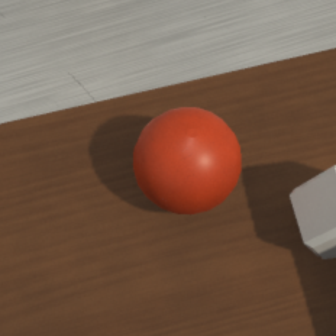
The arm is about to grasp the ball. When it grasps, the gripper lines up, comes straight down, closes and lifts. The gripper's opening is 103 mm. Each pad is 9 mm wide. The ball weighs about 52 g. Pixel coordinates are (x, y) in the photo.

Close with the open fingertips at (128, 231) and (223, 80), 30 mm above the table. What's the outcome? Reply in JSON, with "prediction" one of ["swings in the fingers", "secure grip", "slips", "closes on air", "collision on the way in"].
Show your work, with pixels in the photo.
Way in: clear.
The fingers overlap it by 25 mm from their tips.
Width at the pads: 53 mm
Once gripped, the pads press on it about 15° from head-on.
Weight: about 52 g
Center of mass: (186, 161), 6 mm horizontally from the middle of where it's gripped
The pads can hold that.
Answer: {"prediction": "secure grip"}
